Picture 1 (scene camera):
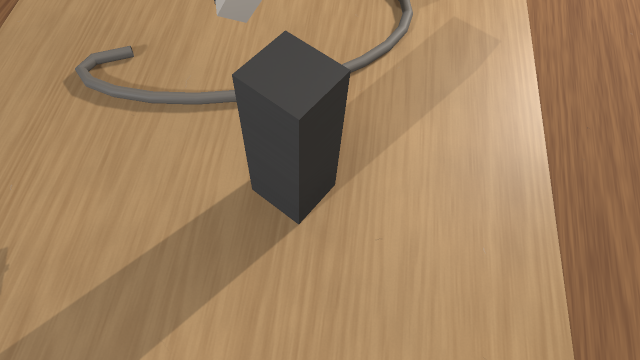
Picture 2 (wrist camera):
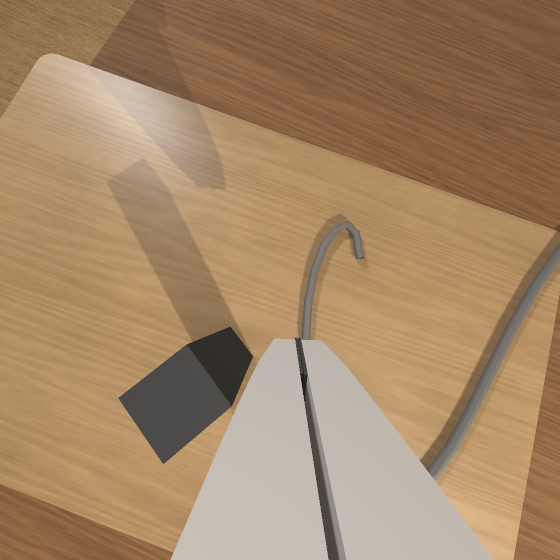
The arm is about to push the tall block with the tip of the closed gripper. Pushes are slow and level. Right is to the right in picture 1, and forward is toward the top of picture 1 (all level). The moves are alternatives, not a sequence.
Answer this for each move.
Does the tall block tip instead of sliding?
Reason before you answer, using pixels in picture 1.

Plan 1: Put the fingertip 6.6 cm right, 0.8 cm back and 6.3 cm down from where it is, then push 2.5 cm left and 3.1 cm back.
Center of mass: (293, 139)
Path: (376, 125) to (326, 179)
The push is 0.9 cm up, and the edge of the base is 1.6 cm past the center of mass.
Tipping takes table friction over about 1.8, and most tables have less.
Answer: No

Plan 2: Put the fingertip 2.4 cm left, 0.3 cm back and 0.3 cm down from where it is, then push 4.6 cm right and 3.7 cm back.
Center of mass: (293, 139)
Path: (167, 15) to (284, 92)
The push is 6.9 cm up, and the edge of the base is 1.5 cm past the center of mass.
Tipping takes table friction over about 0.2, and most tables have more.
Answer: Yes
